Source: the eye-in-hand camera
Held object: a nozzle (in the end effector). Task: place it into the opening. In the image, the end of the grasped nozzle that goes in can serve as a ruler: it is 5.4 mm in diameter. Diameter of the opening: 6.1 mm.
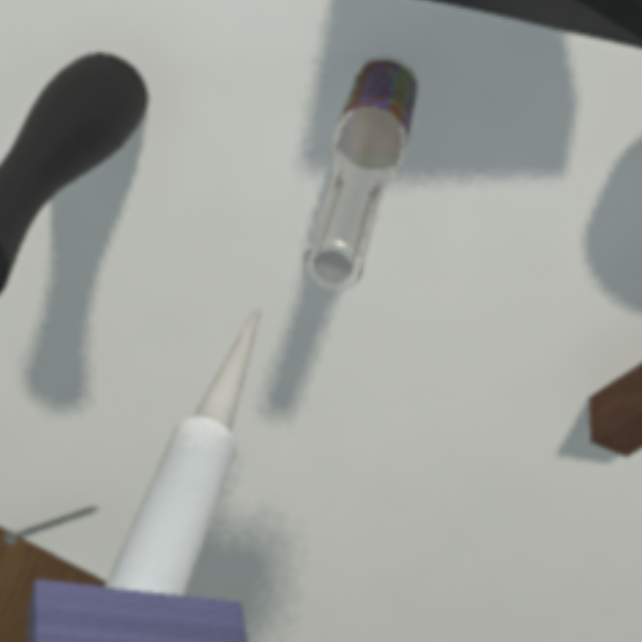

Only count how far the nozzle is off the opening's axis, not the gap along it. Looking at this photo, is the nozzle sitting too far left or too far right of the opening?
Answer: It's sitting too far left.
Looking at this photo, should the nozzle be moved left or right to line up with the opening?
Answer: It should be moved right.
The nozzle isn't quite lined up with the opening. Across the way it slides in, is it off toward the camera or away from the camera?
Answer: toward
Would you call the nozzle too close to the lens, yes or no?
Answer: Yes
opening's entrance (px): [332, 267]
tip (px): [257, 310]
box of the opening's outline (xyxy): [313, 250, 351, 283]
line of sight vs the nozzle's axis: 36°
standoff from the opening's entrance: 20.2 mm
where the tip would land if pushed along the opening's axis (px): [284, 242]
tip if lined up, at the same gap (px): [311, 337]
